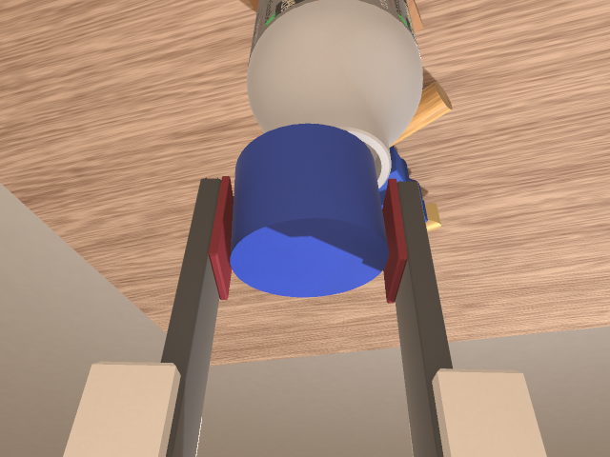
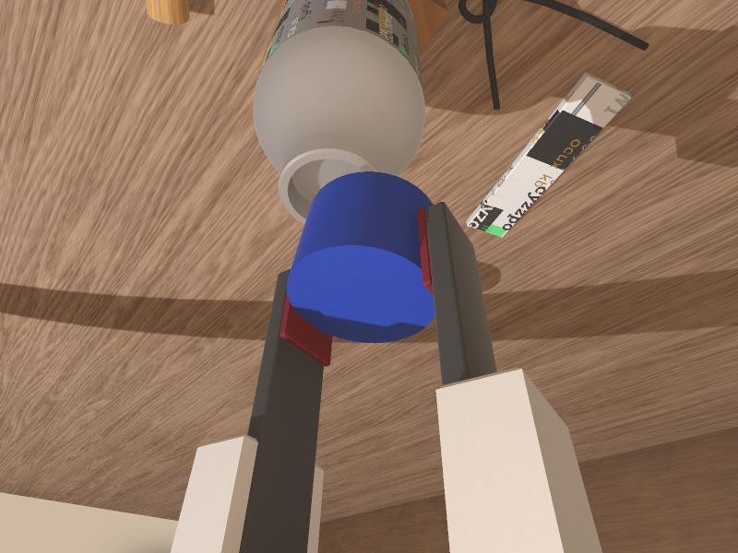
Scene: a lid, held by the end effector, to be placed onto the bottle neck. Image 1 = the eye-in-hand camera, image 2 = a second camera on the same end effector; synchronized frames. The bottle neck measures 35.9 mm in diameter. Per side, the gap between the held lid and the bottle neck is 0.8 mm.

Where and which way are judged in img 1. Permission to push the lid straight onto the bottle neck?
No. Tilt the lid's rear end 3.1° left and 5.2° toward the camera, pivoting on its leading end. Move the lid 1.01 cm right and 1.02 cm away from the camera. Then guide it straight on.
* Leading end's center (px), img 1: (305, 173)
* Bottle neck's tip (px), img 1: (336, 170)
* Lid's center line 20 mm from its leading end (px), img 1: (308, 228)
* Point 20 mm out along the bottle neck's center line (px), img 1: (338, 216)
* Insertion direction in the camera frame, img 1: [0.02, -0.77, 0.64]
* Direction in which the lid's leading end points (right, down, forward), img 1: [-0.03, -0.82, 0.57]
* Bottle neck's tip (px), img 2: (331, 195)
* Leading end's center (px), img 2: (373, 225)
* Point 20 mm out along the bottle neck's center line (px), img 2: (327, 238)
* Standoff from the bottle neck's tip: 1.16 cm
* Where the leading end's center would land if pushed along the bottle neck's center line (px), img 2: (373, 202)
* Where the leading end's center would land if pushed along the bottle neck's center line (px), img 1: (305, 147)
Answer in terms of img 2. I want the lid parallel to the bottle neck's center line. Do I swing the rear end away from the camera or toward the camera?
Away
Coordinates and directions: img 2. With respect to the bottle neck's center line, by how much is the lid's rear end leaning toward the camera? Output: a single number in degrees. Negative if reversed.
2.1
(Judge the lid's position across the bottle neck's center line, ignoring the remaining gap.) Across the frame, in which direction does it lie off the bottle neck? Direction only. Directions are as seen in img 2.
right
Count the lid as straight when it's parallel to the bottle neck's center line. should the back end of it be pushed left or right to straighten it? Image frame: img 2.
right
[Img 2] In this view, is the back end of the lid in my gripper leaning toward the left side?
Yes
